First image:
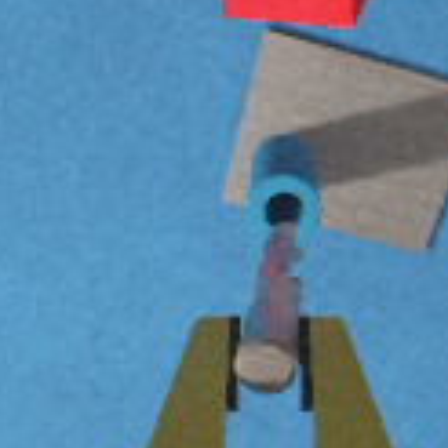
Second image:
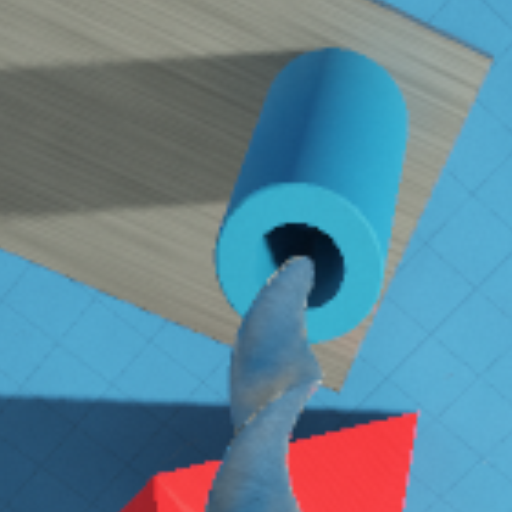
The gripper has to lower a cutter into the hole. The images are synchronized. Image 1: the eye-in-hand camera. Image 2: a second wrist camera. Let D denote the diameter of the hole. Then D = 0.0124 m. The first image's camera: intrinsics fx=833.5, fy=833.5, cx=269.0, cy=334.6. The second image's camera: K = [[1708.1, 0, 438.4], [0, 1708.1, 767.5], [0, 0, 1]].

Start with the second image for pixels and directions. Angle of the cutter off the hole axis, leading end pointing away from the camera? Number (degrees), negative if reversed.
-6
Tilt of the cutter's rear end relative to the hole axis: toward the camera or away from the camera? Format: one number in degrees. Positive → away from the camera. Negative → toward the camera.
6
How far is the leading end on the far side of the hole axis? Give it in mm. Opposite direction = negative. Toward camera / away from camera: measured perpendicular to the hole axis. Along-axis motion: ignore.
-3.5
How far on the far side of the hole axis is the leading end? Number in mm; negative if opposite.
-3.5
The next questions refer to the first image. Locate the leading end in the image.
(285, 239)
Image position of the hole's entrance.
(284, 211)
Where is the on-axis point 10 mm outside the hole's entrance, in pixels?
(284, 222)
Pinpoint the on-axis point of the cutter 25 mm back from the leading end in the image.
(281, 261)
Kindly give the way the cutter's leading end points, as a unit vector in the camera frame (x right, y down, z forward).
[0.05, -0.34, 0.94]
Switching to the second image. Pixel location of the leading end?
(287, 291)
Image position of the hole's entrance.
(298, 267)
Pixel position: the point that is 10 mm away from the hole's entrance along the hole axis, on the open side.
(289, 300)
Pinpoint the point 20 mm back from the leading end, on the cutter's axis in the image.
(274, 385)
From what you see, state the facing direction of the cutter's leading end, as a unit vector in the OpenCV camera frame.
[0.02, -0.74, 0.67]
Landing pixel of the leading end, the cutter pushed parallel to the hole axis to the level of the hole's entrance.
(300, 242)
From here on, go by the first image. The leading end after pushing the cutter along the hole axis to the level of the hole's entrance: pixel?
(284, 222)
